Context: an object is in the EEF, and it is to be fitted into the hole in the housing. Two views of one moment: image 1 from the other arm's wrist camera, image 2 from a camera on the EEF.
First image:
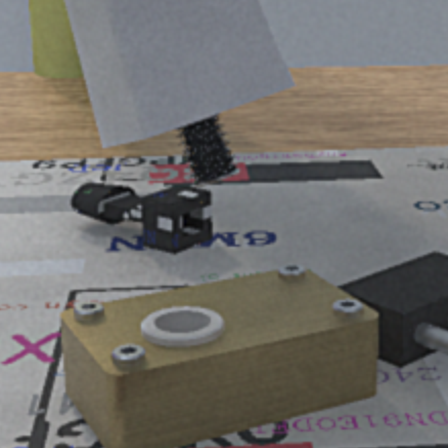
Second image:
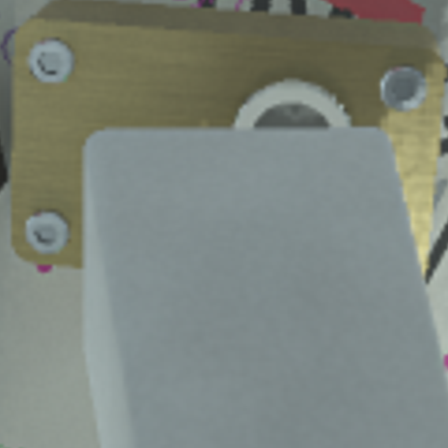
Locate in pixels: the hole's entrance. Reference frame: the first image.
(182,321)

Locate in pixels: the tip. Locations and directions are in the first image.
(217,179)

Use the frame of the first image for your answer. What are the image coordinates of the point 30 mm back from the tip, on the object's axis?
(166,30)

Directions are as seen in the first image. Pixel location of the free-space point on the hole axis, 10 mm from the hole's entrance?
(180,274)

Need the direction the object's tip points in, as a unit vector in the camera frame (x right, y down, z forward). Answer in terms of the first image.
[0.32, 0.94, 0.11]

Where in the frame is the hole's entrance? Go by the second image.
(292,143)

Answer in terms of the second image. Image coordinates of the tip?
(219,188)

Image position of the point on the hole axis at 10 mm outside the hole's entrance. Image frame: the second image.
(289,165)

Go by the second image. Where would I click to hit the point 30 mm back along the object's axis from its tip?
(254,363)

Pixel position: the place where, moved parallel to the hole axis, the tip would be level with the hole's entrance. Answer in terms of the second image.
(238,121)

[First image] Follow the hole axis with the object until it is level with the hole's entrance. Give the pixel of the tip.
(221,318)

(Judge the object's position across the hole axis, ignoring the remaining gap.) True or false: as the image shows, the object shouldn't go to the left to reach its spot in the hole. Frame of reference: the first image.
False

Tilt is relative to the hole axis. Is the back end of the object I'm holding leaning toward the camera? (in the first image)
No.

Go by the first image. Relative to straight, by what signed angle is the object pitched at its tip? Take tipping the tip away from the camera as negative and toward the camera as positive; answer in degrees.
+10.0°

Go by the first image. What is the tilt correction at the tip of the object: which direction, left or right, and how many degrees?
Left, 17.0°

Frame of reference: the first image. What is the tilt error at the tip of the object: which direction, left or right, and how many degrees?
Right, 17.0°
